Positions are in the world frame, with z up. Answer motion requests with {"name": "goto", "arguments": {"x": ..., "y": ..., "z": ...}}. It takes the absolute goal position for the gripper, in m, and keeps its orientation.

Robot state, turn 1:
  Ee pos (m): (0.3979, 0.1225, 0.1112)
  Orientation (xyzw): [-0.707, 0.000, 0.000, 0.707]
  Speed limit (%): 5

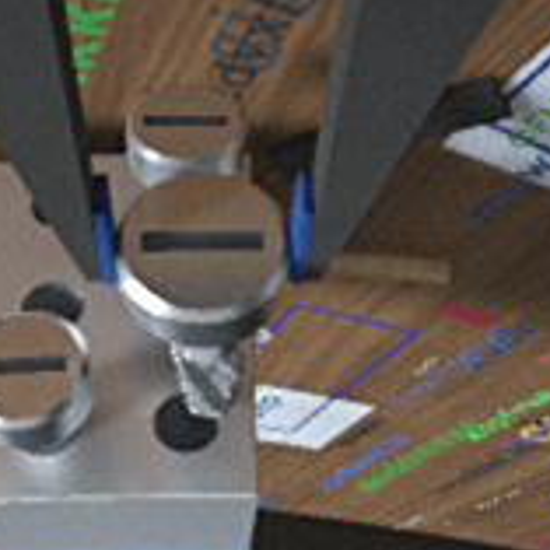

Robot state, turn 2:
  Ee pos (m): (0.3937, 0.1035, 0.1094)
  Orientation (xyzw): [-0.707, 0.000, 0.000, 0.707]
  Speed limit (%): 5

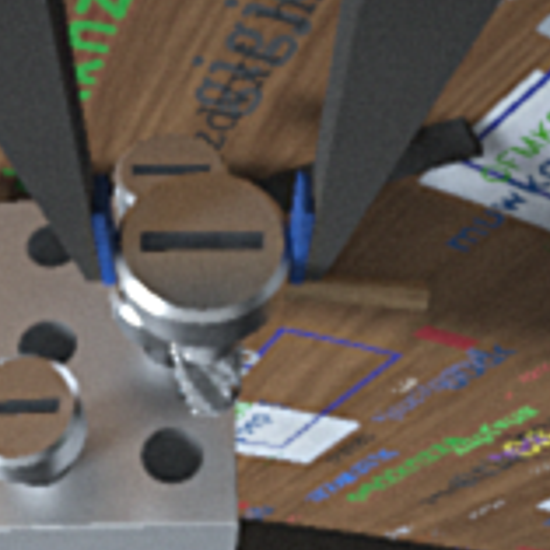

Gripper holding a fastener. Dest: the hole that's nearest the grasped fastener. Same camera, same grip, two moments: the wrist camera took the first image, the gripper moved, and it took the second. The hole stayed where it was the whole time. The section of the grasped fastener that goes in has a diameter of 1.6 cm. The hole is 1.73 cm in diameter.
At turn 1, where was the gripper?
(0.3979, 0.1225, 0.1112)
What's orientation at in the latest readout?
[-0.707, 0.000, 0.000, 0.707]
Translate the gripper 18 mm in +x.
{"name": "goto", "arguments": {"x": 0.4117, "y": 0.1035, "z": 0.1094}}
